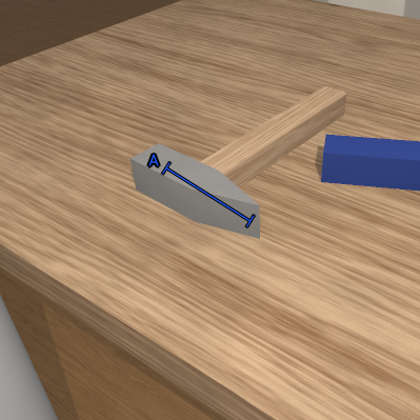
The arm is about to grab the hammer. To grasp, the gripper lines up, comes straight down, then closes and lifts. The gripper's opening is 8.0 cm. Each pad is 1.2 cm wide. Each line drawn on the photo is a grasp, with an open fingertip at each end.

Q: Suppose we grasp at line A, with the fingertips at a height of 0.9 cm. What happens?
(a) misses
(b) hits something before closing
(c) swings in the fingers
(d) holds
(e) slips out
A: b
